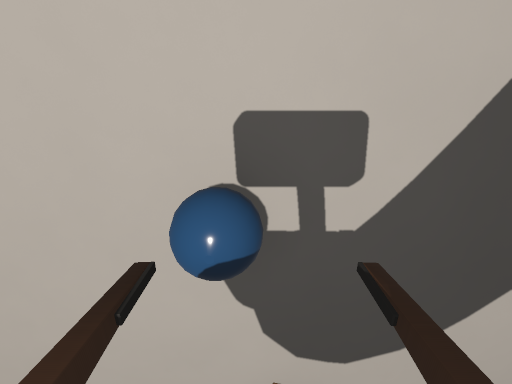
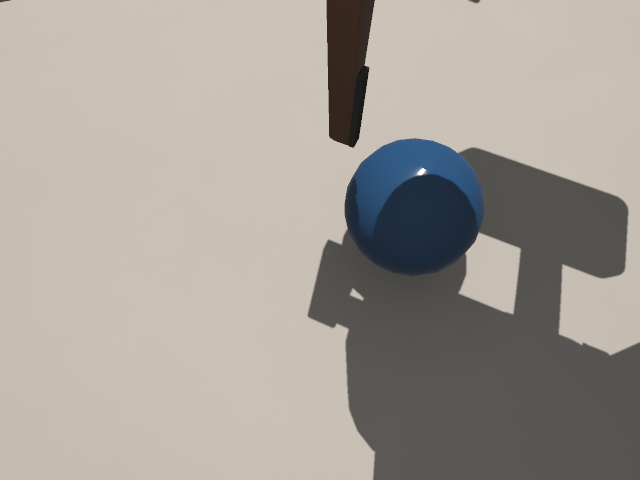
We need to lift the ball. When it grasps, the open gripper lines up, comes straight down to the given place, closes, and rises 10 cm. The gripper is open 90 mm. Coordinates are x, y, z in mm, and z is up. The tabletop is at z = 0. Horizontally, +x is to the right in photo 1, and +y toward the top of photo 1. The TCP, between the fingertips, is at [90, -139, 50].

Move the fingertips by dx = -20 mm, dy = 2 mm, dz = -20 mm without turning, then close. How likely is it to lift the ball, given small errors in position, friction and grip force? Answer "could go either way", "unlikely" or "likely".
likely
